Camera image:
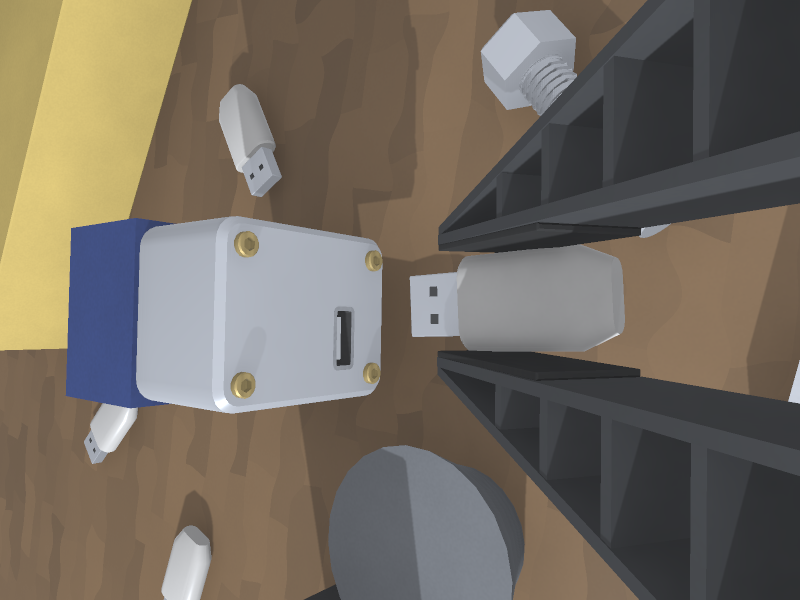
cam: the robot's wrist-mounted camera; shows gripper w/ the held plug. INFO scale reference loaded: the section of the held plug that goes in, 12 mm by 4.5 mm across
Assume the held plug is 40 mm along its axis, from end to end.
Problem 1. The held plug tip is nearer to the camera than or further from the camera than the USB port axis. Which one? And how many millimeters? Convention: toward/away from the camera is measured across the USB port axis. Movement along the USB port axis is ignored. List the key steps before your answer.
Tip at (416, 306), USB port at (343, 338)
Gap along the axis ≈ 23.1 mm
Pushed straight in, it lands at (332, 306)
Its miss has a component of 12.3 px nearer to the camera
Scale that way ≈ 3.05 px/mm
Offset = 12.3 / 3.05 = 4.0 mm
Answer: 4.0 mm nearer

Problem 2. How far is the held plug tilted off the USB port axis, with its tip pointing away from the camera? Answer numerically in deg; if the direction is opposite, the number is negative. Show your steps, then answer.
If it were straight, the held plug would be seen about 54° from end-on
It's seen about 54° from end-on
Its rear end leans 54 - 54 = 0°
Answer: 0

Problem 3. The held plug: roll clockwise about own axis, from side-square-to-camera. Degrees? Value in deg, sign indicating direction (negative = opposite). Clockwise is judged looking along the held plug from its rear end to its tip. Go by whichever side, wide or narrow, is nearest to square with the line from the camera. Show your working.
Across its tip, its midline runs from (415, 276) to (417, 336)
Square to the camera, that would run from (415, 276) to (418, 336)
So it's rolled about 2° clockwise
Answer: 2

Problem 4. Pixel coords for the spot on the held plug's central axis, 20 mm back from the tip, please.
(506, 301)

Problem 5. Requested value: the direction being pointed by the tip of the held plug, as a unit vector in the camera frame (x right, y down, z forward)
[-0.80, 0.05, 0.60]
